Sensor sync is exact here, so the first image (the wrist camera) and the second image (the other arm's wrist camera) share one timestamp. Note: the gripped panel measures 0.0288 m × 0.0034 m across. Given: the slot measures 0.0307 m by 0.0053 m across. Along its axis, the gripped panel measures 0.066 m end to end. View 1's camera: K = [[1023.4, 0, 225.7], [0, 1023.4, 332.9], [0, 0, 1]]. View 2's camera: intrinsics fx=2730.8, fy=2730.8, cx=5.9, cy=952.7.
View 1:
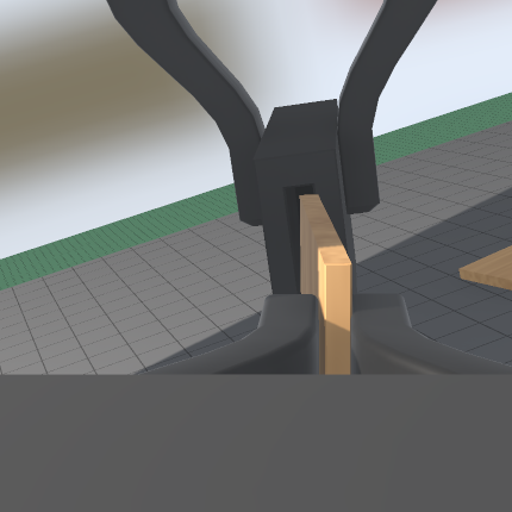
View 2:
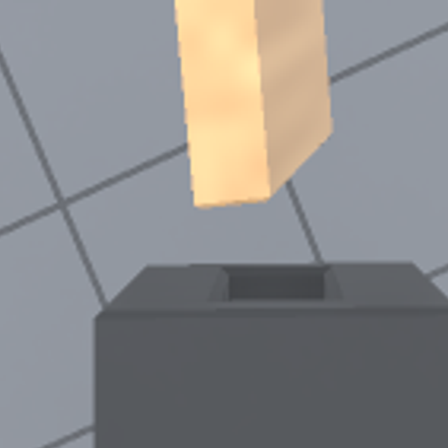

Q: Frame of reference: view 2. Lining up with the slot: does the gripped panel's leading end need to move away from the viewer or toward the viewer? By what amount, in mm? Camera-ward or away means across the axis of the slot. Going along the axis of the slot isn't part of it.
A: away, 0.3 mm
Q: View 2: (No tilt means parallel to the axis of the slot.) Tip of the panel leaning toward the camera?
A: No
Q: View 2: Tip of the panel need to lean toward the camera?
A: Yes
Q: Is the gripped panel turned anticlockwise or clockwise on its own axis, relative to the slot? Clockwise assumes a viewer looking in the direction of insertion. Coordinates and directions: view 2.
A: clockwise
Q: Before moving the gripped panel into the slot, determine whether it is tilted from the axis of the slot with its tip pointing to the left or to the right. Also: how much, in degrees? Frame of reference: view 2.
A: right, 6°
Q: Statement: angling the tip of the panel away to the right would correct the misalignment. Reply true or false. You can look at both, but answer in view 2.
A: false
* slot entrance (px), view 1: (308, 263)
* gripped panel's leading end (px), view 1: (309, 269)
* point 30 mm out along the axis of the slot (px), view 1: (303, 314)
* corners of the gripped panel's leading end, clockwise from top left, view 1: (299, 194), (317, 194), (319, 341), (301, 342)
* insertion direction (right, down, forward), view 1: [0.11, -0.35, 0.93]
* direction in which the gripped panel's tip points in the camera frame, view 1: [0.02, -0.26, 0.96]
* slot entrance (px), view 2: (275, 281)
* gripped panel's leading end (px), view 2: (270, 169)
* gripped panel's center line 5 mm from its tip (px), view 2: (261, 64)
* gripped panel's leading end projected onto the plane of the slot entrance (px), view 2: (268, 282)
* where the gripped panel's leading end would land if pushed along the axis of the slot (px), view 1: (310, 261)
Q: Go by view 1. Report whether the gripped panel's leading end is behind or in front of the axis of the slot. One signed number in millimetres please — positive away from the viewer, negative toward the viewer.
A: -0.4
